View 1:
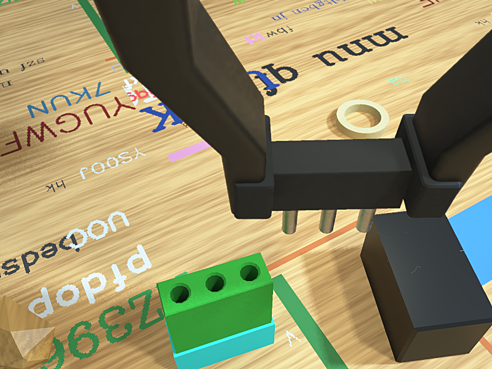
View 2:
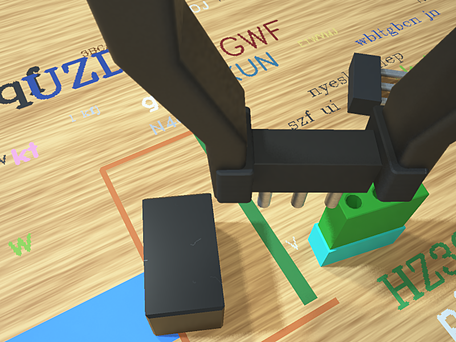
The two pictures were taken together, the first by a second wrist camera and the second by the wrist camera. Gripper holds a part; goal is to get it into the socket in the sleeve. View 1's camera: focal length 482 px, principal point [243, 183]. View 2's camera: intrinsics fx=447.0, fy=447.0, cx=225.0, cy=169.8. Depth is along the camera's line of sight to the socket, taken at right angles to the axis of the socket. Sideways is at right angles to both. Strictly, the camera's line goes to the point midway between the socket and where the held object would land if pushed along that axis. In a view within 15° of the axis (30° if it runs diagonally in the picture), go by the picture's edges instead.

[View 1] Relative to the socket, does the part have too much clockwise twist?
Yes.

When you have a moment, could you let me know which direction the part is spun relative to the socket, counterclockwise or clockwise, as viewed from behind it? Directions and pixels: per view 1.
Clockwise

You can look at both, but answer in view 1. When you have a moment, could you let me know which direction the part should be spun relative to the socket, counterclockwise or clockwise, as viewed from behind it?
Counterclockwise

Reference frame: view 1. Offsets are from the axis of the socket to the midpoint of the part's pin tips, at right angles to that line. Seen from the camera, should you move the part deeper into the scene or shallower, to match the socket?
Shallower

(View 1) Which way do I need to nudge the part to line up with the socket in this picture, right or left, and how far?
Left, 35.7 mm

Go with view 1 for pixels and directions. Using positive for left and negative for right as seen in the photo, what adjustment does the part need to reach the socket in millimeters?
+35.7 mm

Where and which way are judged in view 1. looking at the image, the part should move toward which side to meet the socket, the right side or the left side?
the left side
